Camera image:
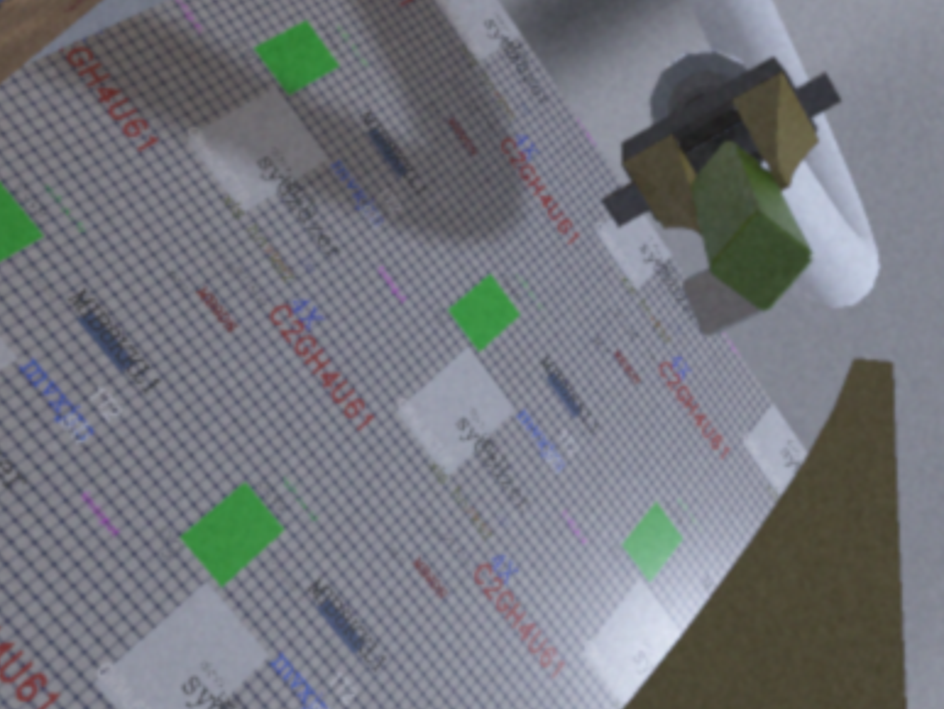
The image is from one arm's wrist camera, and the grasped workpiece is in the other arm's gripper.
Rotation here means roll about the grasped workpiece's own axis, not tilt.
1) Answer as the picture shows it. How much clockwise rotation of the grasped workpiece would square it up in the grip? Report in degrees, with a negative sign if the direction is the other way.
21
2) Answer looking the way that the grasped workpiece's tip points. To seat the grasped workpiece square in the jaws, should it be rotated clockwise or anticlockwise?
anticlockwise
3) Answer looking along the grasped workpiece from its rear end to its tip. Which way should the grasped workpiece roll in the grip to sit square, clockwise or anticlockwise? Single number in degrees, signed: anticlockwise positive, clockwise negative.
21
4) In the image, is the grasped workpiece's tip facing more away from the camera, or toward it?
toward
